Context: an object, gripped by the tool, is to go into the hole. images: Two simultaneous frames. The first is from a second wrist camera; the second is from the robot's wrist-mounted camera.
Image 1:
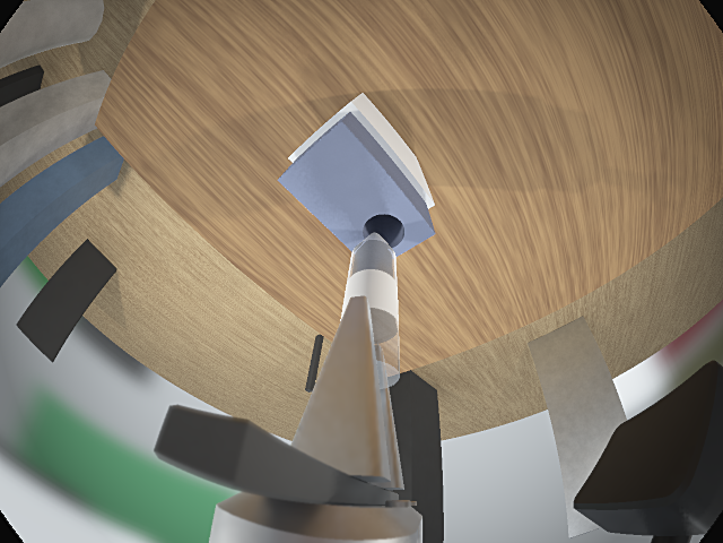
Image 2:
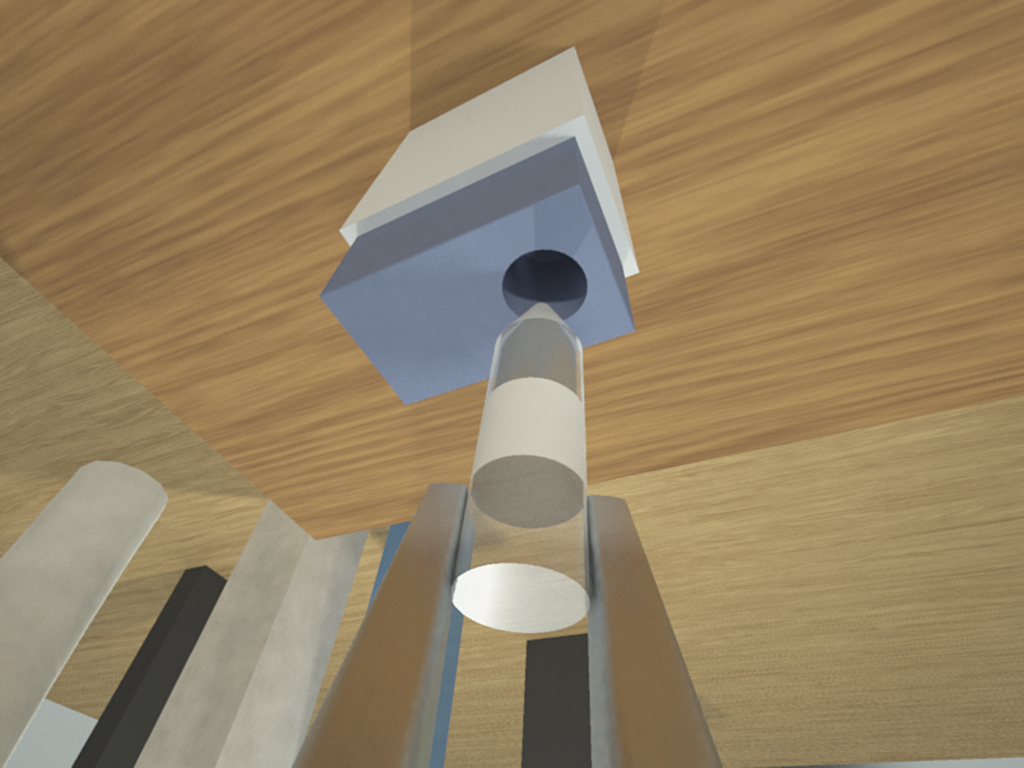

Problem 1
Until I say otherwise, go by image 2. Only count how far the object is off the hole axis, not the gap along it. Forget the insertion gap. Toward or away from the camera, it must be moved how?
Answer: Toward the camera
